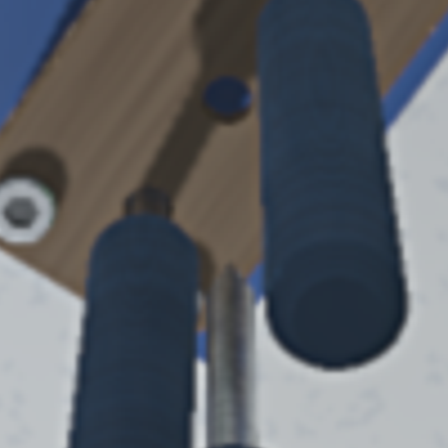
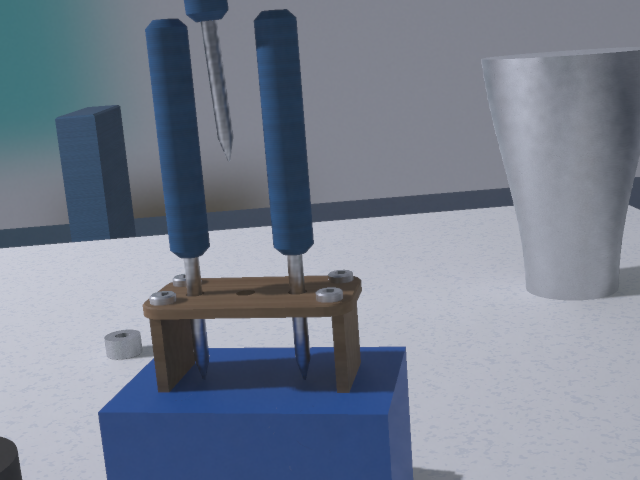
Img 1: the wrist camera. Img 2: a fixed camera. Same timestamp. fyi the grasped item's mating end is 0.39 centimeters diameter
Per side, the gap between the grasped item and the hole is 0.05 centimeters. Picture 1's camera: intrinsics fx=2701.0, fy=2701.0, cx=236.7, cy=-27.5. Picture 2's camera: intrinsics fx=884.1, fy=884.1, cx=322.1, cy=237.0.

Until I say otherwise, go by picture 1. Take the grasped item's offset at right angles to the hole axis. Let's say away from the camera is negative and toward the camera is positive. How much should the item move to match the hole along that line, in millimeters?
+1 mm

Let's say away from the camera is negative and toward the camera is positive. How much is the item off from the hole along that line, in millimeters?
-1 mm

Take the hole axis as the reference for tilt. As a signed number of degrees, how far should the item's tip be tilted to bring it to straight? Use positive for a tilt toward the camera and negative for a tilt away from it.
-3°

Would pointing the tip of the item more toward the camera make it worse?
Yes

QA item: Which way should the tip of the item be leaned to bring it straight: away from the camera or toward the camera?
The tip should be leaned 3° away from the camera.
